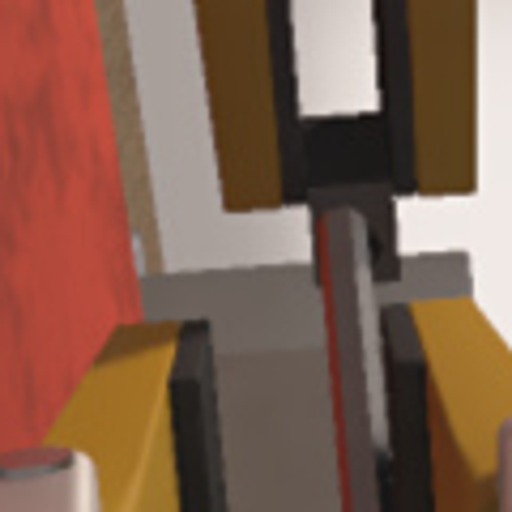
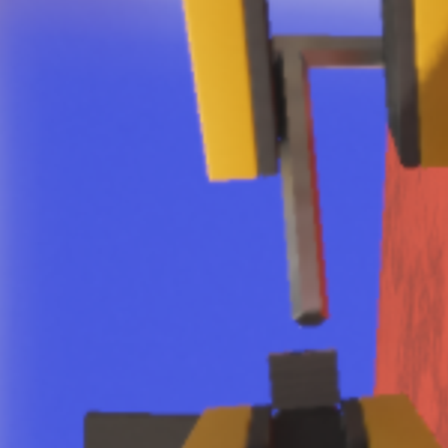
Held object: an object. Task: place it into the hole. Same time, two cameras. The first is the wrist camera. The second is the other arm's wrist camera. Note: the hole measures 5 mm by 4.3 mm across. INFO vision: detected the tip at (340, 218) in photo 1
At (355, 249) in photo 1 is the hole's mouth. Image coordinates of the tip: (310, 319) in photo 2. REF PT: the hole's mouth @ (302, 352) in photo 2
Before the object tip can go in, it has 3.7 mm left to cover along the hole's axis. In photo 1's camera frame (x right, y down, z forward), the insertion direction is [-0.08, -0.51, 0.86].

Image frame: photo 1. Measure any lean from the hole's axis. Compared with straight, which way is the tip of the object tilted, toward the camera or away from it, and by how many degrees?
Toward the camera, 31°

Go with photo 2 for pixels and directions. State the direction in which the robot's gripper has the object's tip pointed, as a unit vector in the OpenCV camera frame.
[0.10, 0.91, -0.40]

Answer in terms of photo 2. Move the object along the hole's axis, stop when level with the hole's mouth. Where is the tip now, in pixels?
(313, 353)

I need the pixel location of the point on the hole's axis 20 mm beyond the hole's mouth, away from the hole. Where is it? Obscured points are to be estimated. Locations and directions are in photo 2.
(288, 173)

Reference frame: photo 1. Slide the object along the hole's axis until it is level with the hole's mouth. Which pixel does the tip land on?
(338, 200)

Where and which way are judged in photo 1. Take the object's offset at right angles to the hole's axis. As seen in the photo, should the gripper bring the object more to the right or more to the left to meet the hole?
It should bring it more to the right.

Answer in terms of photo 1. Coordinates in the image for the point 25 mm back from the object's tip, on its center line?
(364, 478)

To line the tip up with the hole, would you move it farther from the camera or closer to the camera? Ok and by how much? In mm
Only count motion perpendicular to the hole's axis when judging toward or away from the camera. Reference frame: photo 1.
farther, 4.9 mm

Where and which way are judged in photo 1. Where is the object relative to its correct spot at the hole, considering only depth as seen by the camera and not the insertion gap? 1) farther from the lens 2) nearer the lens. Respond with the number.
2

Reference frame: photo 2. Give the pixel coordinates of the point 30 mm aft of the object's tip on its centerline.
(293, 96)

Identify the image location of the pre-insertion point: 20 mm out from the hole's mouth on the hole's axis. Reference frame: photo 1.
(369, 358)
